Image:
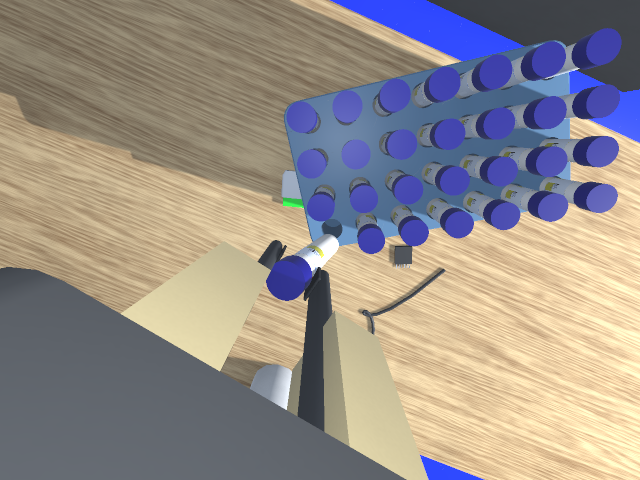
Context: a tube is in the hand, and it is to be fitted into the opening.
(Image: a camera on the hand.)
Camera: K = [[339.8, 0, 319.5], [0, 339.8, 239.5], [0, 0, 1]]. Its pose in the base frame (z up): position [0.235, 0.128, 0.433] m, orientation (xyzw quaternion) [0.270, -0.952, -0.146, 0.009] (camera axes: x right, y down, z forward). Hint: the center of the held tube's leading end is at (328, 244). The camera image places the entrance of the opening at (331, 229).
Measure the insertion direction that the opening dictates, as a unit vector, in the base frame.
[0.00, 0.00, -1.00]
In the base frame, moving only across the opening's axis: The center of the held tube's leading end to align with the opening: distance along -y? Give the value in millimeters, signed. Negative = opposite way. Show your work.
Move right ≈ 1.2 mm, along [-0.86, -0.52, 0.00]
Move down in the image ≈ -0.2 mm, along [-0.52, 0.86, 0.00]
y: 1.2 × -0.52 + -0.2 × 0.86 = -0.8 mm
Final answer: 0.8
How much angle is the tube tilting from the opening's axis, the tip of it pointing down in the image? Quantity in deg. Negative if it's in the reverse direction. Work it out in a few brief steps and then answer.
Tip at (328, 244)
50 mm back along its center line: (309, 260)
If it were straight, that would be at (324, 272)
The difference has a component of 10.8 px up in the image
At about 1.77 px/mm, that's 10.8 / 1.77 = 6.1 mm
Its rear end leans asin(6.1 / 50) = 7° that way, so its tip points down in the image
Final answer: 7
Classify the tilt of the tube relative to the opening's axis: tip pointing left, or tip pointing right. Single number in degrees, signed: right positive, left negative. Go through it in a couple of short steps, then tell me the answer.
Tip at (328, 244)
50 mm back along its center line: (309, 260)
If it were straight, that would be at (324, 272)
The difference has a component of 15.2 px left
At about 1.88 px/mm, that's 15.2 / 1.88 = 8.1 mm
Its rear end leans asin(8.1 / 50) = 9° that way, so its tip points right
Final answer: 9
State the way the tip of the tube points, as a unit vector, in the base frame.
[-0.20, 0.02, -0.98]
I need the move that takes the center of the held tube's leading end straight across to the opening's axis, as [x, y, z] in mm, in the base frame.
[-0.9, -0.7, 0.0]
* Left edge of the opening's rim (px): (321, 229)
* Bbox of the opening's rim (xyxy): [321, 218, 342, 239]
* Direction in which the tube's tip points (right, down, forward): [0.22, -0.16, 0.96]
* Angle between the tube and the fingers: 13°
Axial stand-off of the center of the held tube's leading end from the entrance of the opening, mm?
Unclear when looking along the axis: roughly 25 to 52 mm. A look from the side would help.
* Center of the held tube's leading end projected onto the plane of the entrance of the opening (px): (330, 229)
